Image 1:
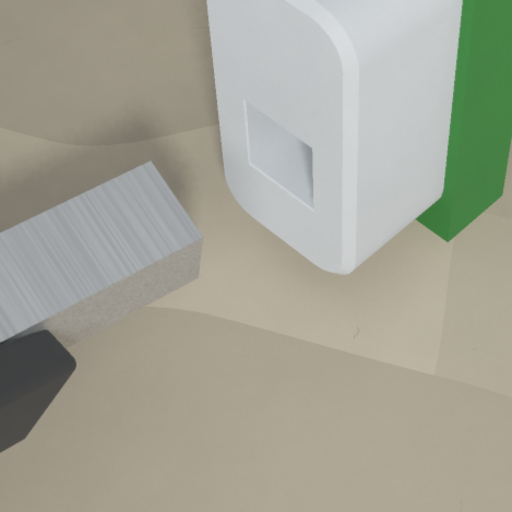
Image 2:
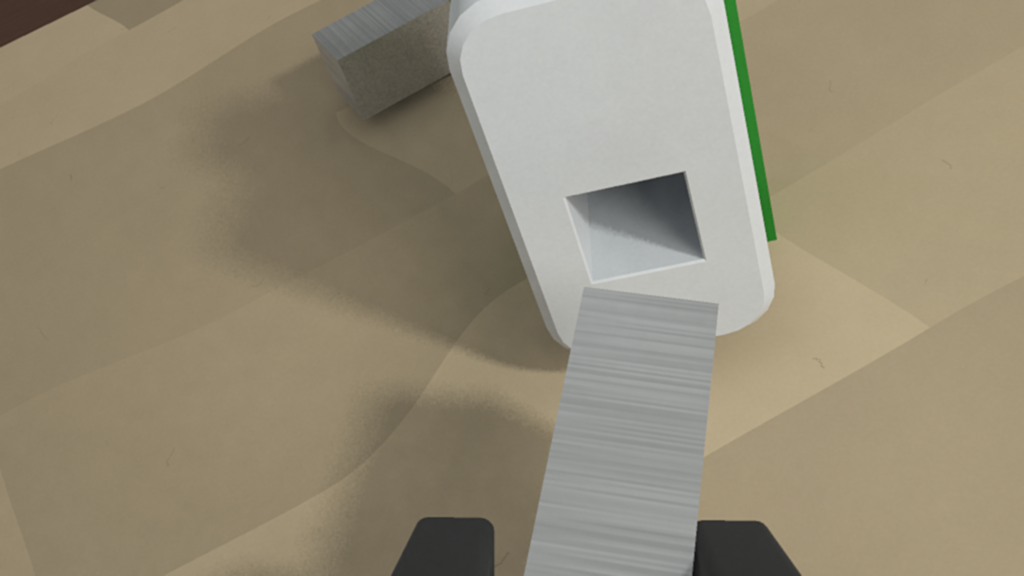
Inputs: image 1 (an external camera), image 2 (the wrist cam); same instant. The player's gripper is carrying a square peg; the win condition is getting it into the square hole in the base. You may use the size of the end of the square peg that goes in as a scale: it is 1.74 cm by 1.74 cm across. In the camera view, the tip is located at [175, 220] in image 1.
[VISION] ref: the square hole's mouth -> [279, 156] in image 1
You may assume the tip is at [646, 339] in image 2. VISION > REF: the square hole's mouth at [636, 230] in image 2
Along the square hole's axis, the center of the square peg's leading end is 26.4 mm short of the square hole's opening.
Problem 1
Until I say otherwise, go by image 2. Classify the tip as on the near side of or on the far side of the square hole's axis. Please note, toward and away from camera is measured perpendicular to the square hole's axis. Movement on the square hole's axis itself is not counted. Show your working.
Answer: Image 2: tip at [646, 339], square hole at [636, 230]
Image 1: tip at [175, 220], square hole at [279, 156]
Let g be the gap along the axis, d the offset away from image 2's camera, and s the offset to the right in image 2
s ≈ -0.2 mm
In image 2 it looks 14.7 mm out along the axis: 0.65 g + 0.76 d = 14.7
In image 1 it looks 22.1 mm out along the axis: 0.89 g + 0.41 d - 0.21 s = 22.1
Solving: g = 26.2 mm, d = -3.1 mm
So: near side
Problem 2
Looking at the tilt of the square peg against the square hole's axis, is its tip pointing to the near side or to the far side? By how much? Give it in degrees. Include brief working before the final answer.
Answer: If it were straight, the square peg would be seen about 46° from end-on
It's seen about 49° from end-on
Its rear end leans 49 - 46 = 3° to the far side, so its tip points to the near side
So: near side, 3 deg
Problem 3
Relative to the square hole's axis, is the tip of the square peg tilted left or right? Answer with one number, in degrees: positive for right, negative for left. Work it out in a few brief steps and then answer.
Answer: Tip at [646, 339]
30 mm back along its center line: [617, 529]
If it were straight, that would be at [666, 525]
The difference has a component of 49.2 px left
At about 8.6 px/mm, that's 49.2 / 8.6 = 5.7 mm
Its rear end leans asin(5.7 / 30) = 11° that way, so its tip points right
So: 11
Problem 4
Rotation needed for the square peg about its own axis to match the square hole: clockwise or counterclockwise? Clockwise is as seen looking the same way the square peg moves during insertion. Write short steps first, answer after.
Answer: Across its tip, its midline runs from [582, 330] to [711, 347]
Matched to the square hole, that would run from [584, 342] to [711, 336]
So it's rolled about 15° clockwise
So: counterclockwise
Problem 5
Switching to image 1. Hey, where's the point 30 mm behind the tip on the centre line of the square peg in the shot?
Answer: [22, 298]
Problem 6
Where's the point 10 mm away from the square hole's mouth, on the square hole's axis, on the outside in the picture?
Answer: [241, 183]
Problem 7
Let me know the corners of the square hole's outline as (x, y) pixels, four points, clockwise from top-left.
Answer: [244, 100], [311, 148], [312, 210], [249, 163]
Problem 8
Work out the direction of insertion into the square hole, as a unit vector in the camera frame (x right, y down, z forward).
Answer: [0.64, -0.57, 0.51]
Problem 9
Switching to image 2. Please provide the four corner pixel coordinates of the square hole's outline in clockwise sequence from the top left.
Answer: [565, 198], [683, 173], [704, 260], [592, 282]
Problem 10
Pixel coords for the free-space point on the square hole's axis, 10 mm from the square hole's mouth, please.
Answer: [641, 274]
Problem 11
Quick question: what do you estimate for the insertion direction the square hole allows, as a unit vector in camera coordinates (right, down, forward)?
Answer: [0.01, -0.69, 0.73]
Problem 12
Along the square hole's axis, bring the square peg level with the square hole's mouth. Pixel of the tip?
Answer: [633, 213]
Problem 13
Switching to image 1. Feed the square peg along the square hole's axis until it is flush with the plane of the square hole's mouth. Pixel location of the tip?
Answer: [279, 145]
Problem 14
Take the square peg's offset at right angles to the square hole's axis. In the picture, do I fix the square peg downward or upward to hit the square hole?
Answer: Fix it downward in the picture.
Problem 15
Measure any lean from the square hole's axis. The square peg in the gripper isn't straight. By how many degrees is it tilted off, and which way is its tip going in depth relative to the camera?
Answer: 7°, tip toward the camera
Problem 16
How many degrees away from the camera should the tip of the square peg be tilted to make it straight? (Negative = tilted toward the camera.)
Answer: 7°
